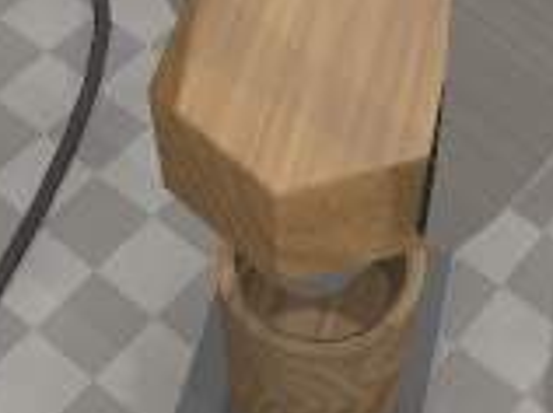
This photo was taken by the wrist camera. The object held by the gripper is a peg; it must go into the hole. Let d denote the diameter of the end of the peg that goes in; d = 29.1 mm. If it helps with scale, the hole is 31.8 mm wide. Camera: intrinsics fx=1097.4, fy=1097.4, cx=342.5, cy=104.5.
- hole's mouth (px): (320,256)
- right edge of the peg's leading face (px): (357,256)
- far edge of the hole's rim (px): (323,183)
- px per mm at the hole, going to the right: 5.4
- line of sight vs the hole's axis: 29°
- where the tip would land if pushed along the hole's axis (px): (311,258)
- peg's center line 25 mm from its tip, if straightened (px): (314,181)

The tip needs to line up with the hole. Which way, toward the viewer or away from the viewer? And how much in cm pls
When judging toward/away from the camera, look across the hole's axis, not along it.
away, 0.05 cm
